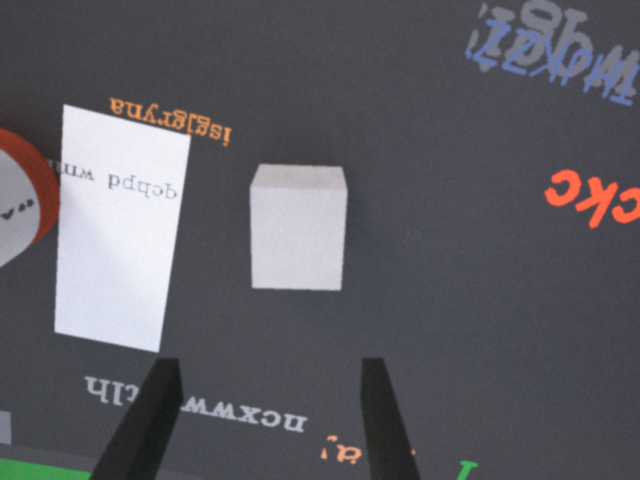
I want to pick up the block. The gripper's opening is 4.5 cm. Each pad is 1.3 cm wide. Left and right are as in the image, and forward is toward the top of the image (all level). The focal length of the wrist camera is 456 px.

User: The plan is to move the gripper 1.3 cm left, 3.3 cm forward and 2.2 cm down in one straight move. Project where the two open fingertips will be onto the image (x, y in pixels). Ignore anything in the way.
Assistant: (141, 225) and (310, 225)

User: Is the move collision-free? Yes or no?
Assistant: Yes
